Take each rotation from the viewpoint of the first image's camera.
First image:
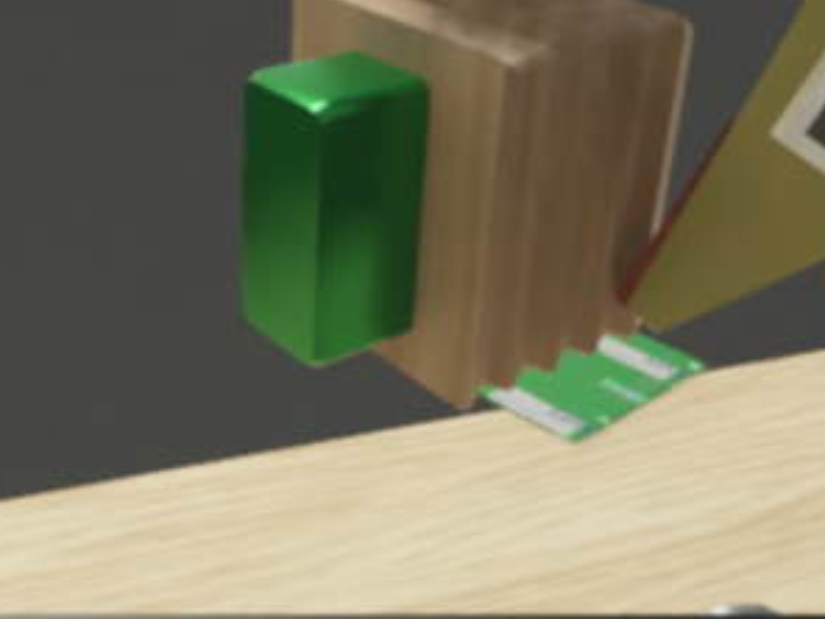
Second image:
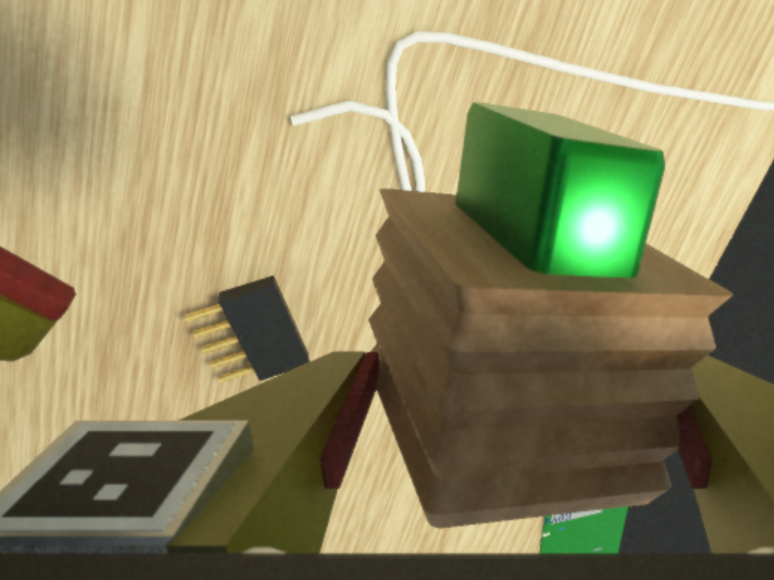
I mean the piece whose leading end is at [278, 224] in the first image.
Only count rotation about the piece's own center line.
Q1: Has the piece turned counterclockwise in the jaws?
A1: yes

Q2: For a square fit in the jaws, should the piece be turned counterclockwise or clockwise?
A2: clockwise
